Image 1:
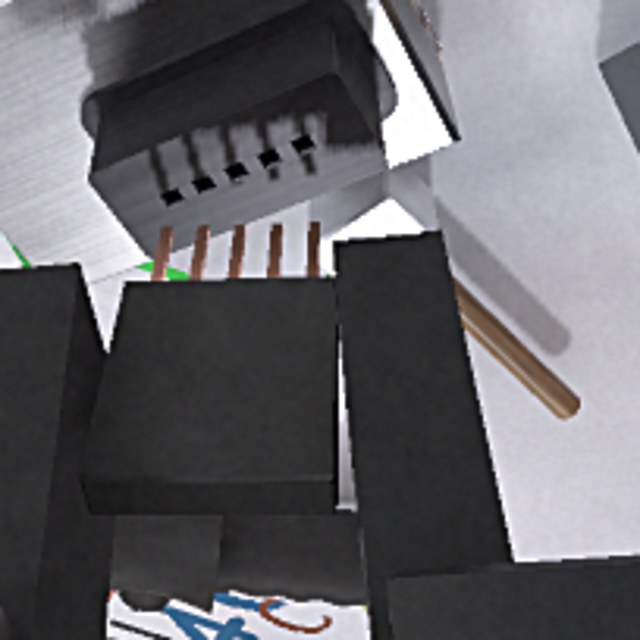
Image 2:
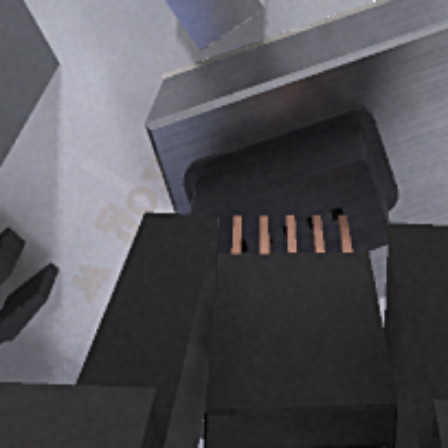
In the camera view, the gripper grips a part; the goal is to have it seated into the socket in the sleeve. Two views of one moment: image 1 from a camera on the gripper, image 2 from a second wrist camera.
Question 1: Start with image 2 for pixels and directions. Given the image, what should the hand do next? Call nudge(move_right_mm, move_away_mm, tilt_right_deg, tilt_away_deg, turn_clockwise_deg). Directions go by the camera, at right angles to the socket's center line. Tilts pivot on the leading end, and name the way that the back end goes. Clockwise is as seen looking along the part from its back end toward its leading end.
nudge(-0.1, 4.0, -4, -2, -21)
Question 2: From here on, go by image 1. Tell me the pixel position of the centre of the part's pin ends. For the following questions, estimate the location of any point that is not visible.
(240, 228)
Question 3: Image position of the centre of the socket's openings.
(237, 172)
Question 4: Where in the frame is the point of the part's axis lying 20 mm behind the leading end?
(220, 388)
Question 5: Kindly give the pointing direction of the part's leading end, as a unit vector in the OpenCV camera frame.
[0.09, -0.58, 0.81]
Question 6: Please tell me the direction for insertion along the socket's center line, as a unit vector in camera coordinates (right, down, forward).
[0.02, -0.60, 0.80]
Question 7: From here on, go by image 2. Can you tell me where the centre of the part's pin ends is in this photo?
(290, 219)
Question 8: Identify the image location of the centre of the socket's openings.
(289, 231)
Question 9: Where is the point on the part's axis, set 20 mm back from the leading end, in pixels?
(296, 341)
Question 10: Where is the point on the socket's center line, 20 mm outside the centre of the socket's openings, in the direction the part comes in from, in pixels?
(283, 346)
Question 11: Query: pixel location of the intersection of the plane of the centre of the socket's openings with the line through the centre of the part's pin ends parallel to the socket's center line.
(291, 203)
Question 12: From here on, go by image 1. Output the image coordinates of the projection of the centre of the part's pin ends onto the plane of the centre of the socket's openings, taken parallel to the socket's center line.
(240, 204)
